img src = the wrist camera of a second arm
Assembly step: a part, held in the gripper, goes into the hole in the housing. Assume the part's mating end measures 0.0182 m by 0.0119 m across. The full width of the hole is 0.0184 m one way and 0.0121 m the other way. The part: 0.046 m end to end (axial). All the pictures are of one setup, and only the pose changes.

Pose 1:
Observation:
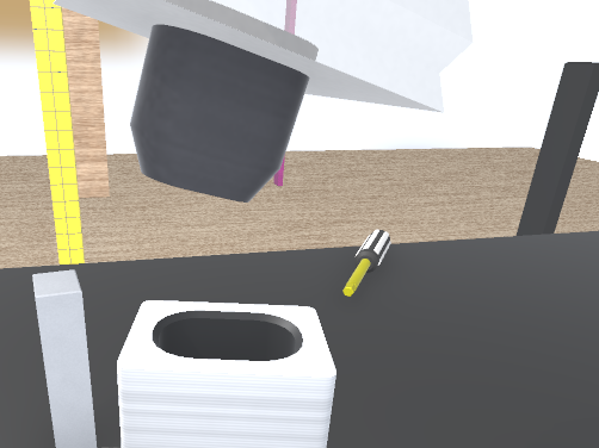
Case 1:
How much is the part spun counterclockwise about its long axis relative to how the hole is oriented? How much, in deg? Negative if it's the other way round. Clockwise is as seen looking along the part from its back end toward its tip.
23.3

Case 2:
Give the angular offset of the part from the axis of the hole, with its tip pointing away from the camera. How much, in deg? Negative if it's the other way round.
-4.0
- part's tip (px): x=196, y=186
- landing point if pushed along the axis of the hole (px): x=194, y=331
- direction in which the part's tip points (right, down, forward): [-0.28, 0.91, 0.30]

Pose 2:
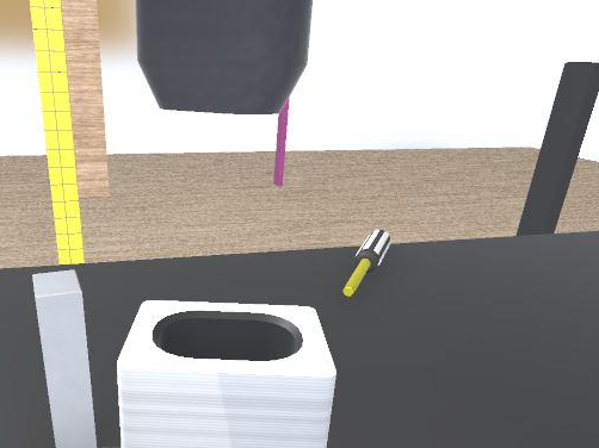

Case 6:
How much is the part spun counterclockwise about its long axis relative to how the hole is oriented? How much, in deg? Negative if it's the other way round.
-28.0

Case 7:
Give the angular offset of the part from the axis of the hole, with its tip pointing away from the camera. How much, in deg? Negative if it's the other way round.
0.0
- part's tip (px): x=219, y=110
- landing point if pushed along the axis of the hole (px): x=212, y=339
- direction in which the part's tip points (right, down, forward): [-0.03, 0.92, 0.38]

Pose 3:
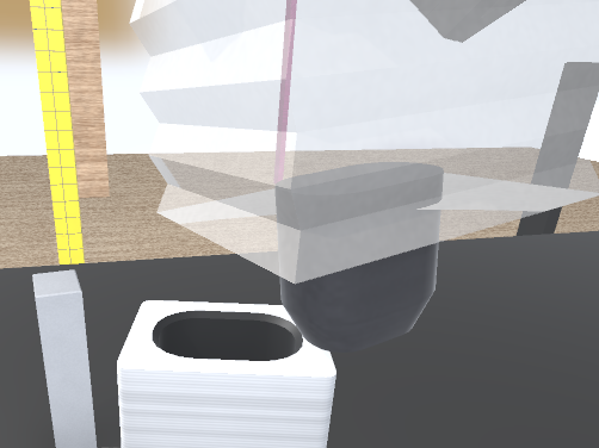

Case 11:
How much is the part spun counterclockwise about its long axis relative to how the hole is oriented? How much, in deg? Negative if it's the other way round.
28.2
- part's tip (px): x=357, y=327
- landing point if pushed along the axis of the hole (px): x=352, y=359
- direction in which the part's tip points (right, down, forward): [0.10, 0.92, 0.37]

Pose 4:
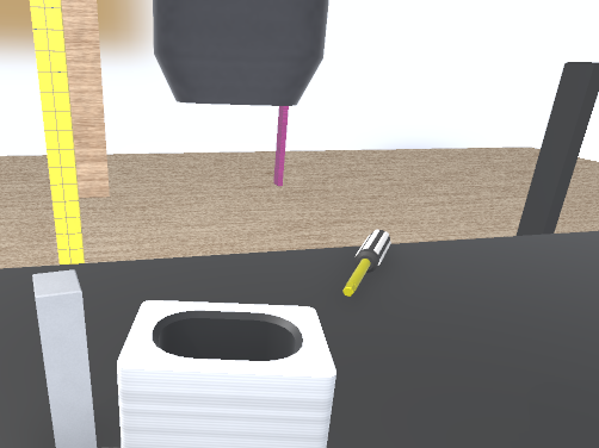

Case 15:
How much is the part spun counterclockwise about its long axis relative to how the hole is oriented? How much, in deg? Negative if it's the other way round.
0.0

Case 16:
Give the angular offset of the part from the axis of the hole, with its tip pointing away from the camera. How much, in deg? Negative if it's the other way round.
0.0
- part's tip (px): x=236, y=102
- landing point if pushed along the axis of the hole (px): x=227, y=333
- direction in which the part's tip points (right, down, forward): [-0.03, 0.92, 0.38]

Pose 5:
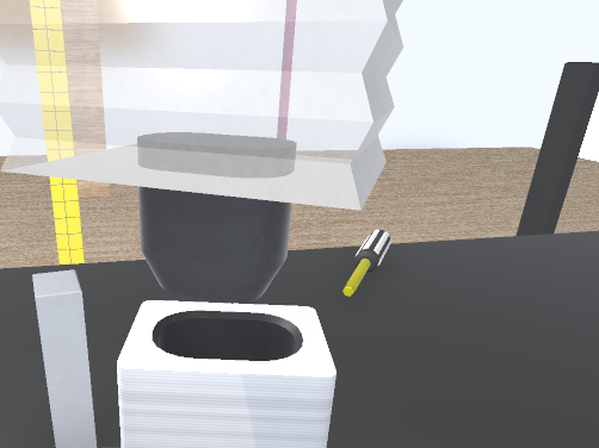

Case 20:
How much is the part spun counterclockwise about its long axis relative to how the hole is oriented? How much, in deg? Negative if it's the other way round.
-18.9

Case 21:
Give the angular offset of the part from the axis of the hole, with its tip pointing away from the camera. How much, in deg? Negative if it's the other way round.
0.0
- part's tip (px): x=212, y=285
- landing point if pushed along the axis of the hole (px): x=211, y=334
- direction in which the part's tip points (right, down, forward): [-0.03, 0.92, 0.38]

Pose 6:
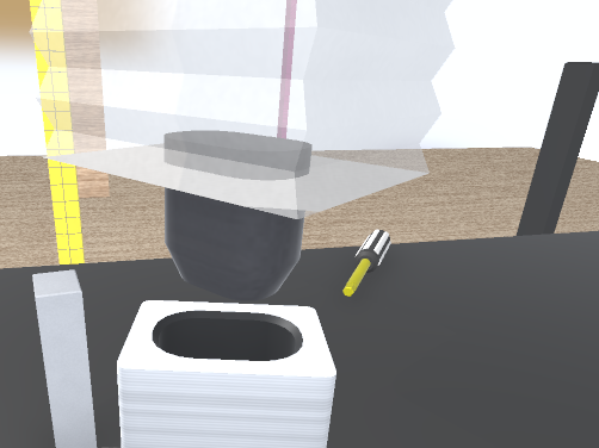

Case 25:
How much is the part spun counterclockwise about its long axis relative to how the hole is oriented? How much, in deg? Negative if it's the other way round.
-38.5

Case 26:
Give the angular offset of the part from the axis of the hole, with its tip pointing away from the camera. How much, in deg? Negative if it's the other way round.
1.2
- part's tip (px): x=229, y=280
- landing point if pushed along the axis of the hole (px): x=227, y=327
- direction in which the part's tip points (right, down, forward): [-0.03, 0.92, 0.40]

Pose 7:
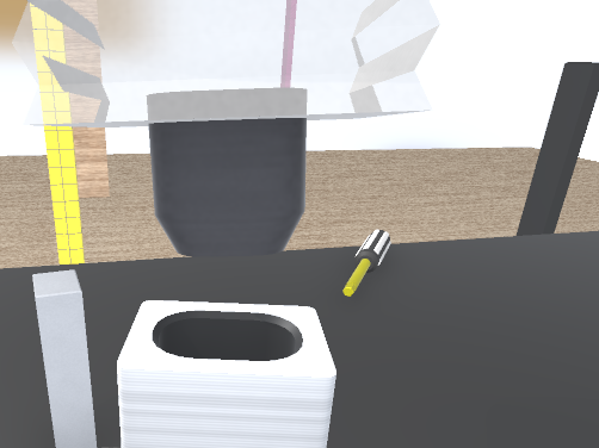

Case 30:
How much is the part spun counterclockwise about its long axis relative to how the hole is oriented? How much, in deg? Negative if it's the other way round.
0.0

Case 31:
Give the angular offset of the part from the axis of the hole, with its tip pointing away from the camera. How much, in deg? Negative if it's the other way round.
-5.4
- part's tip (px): x=230, y=248
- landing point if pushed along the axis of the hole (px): x=227, y=333
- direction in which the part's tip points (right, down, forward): [0.03, 0.96, 0.29]

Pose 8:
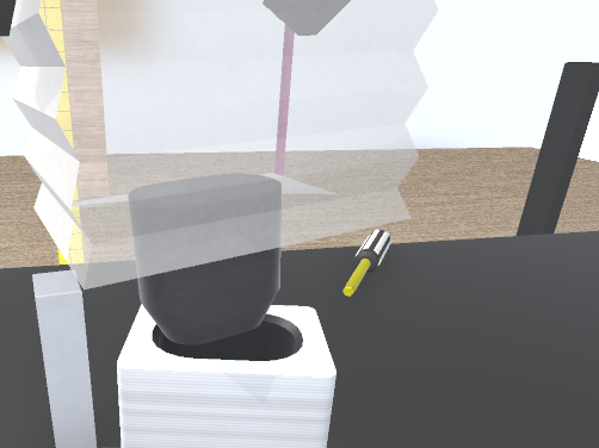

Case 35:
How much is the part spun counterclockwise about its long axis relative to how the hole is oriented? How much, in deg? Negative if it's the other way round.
28.3

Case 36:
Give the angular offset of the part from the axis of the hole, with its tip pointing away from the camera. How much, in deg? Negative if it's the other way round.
2.4
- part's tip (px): x=212, y=322
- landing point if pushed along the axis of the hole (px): x=212, y=332
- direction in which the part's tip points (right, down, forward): [0.04, 0.91, 0.42]
